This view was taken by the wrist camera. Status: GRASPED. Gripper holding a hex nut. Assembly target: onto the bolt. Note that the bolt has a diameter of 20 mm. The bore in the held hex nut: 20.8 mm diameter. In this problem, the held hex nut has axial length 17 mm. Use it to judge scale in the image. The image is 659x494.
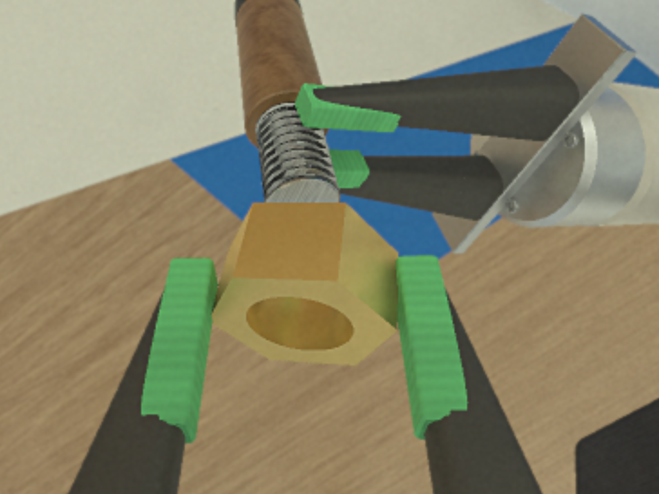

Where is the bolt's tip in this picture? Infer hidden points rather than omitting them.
[303, 206]

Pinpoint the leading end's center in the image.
[311, 249]

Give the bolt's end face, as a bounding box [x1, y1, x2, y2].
[267, 182, 338, 228]

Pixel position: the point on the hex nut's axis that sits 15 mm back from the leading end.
[300, 315]

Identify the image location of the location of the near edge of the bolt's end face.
[299, 183]

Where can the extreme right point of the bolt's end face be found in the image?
[338, 199]

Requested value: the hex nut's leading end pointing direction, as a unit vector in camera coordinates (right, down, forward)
[0.12, -0.66, 0.74]

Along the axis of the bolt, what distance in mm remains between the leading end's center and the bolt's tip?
17.9 mm

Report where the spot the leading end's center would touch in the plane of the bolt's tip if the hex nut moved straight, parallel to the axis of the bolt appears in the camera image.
[299, 186]

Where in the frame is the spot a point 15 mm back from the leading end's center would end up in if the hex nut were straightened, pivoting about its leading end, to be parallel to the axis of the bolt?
[323, 315]

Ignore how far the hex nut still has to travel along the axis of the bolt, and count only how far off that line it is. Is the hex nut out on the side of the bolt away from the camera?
No

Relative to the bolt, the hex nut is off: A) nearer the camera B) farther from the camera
A
